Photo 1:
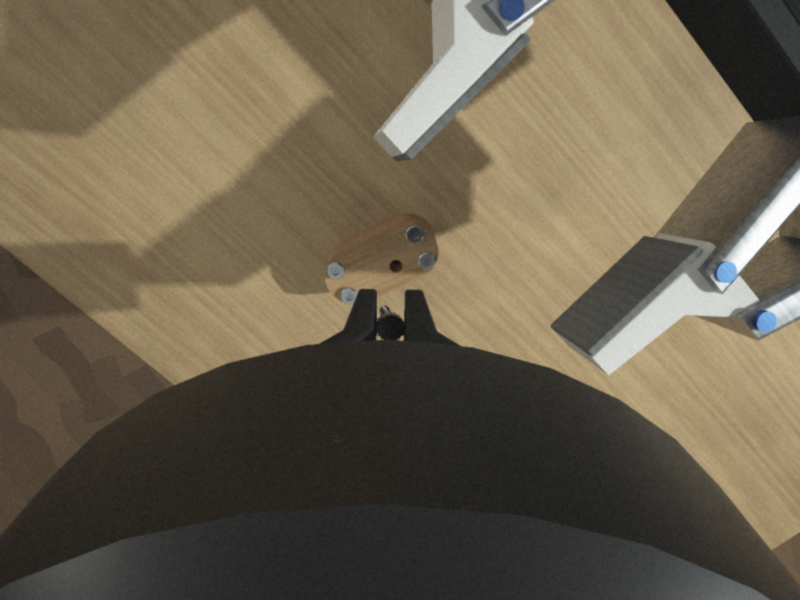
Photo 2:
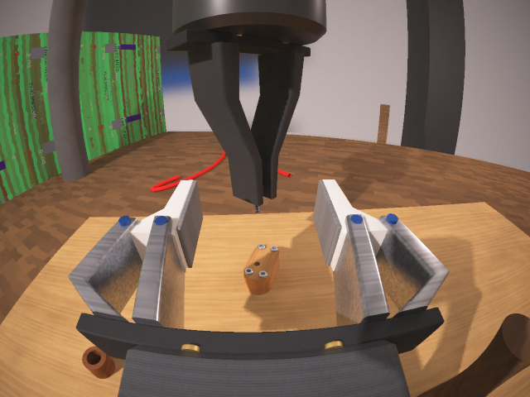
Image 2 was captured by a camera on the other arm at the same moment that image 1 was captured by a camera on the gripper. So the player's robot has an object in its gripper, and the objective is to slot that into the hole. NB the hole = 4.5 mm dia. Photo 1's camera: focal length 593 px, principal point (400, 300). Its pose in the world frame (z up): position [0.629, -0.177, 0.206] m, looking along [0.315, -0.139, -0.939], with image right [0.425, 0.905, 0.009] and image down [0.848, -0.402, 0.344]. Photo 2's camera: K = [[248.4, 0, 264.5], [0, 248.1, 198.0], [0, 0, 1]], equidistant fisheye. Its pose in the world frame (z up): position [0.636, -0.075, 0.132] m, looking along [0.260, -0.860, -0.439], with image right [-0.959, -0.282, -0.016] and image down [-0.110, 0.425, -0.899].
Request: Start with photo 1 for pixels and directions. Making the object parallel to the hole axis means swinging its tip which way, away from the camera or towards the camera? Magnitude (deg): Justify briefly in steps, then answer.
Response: Tip at (384, 310)
10 mm back along its center line: (388, 321)
If it were straight, that would be at (383, 324)
The difference has a component of 3.3 px towards the camera
At about 3.6 px/mm, that's 3.3 / 3.6 = 0.9 mm
Its back end leans asin(0.9 / 10) = 5° that way, so its tip points away from the camera
Answer: towards, 5°

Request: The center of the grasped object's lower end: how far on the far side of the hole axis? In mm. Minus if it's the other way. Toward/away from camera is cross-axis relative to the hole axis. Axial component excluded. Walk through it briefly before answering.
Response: Photo 1: tip at (384, 310), hole at (395, 266)
Photo 2: tip at (257, 212), hole at (256, 263)
Let g be the gap along the axis, d the offset away from photo 1's camera, and s the offset to the right in photo 1
s ≈ -3.2 mm
In photo 1 it looks 12.0 mm out along the axis: 0.29 g + 0.96 d + 0.03 s = 12.0
In photo 2 it looks 32.1 mm out along the axis: 0.75 g + 0.47 d - 0.46 s = 32.1
Solving: g = 40.6 mm, d = 0.3 mm
Answer: 0.3

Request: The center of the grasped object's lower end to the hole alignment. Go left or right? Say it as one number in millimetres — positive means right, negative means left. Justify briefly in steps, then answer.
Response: Tip at (384, 310), hole at (395, 266)
Gap along the axis ≈ 40.3 mm
Pushed straight in, it lands at (386, 267)
Its miss has a component of 9.6 px left
Scale that way ≈ 2.97 px/mm
Offset = 9.6 / 2.97 = 3.2 mm
Answer: 3.2

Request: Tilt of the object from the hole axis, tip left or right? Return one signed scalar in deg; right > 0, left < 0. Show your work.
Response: Tip at (384, 310)
10 mm back along its center line: (388, 321)
If it were straight, that would be at (383, 324)
The difference has a component of 4.3 px right
At about 3.9 px/mm, that's 4.3 / 3.9 = 1.1 mm
Its back end leans asin(1.1 / 10) = 6° that way, so its tip points left
Answer: -6
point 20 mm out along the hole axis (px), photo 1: (396, 285)
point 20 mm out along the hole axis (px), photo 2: (255, 241)
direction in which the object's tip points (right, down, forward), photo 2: [0.02, 0.83, 0.56]
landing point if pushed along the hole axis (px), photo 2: (259, 261)
